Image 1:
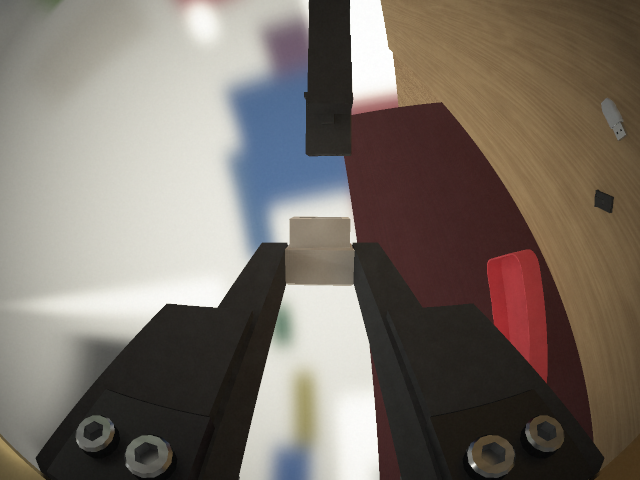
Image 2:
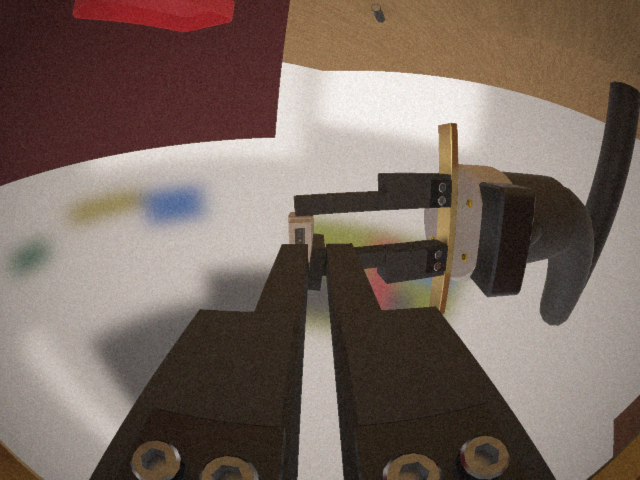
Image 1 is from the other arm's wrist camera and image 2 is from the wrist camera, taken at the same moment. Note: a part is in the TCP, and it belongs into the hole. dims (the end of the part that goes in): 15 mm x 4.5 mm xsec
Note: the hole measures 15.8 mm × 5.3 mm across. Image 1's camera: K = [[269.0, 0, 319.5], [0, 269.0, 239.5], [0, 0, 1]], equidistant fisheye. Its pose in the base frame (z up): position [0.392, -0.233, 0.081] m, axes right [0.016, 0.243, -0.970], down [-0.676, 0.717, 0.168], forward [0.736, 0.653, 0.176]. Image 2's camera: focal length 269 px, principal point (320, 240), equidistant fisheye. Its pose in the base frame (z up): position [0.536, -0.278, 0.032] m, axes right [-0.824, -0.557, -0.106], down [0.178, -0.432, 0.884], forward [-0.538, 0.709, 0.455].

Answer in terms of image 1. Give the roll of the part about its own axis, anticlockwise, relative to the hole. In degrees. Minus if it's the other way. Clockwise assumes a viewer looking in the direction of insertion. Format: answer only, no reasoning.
-8

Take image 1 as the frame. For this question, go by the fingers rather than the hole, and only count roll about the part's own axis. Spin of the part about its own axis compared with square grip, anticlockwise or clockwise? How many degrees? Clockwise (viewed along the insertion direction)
clockwise, 8 degrees

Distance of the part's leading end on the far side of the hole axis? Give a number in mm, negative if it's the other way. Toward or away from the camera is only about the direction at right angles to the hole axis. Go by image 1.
-8.4

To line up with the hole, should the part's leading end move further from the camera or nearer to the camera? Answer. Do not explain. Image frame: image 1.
further

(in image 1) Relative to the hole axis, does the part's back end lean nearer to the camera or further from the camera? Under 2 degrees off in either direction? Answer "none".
none

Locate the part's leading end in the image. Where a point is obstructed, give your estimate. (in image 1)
(328, 155)

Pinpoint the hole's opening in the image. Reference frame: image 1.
(320, 217)

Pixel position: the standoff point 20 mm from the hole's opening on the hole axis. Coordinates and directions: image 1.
(320, 163)

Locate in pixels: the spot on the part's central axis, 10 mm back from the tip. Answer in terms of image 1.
(328, 126)

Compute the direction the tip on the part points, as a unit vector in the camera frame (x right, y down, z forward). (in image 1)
[0.00, 0.99, 0.15]

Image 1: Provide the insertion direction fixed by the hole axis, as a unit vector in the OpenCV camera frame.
[0.00, 0.99, 0.15]

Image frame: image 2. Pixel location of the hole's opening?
(300, 243)

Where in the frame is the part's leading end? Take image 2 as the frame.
(316, 250)

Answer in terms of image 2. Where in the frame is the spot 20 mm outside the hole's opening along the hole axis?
(297, 255)

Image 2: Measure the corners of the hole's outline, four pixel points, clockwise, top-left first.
(294, 228), (304, 228), (305, 257), (295, 257)

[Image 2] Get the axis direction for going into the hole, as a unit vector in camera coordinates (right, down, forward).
[-0.01, -0.27, 0.96]

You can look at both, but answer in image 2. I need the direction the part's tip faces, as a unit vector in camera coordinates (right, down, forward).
[-0.01, -0.27, 0.96]

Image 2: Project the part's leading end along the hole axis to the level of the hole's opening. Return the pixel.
(316, 237)

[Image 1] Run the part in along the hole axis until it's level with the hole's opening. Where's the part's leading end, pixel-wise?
(328, 219)

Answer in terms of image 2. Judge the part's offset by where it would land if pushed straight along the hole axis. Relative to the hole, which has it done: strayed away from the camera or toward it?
toward

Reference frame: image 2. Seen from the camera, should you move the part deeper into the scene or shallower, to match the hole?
Deeper
